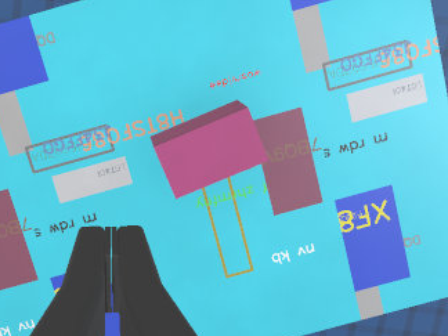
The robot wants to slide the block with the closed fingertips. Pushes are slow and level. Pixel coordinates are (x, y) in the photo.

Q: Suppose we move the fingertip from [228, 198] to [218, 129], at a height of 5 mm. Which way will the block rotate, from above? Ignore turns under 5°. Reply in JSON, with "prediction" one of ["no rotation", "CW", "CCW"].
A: {"prediction": "CCW"}
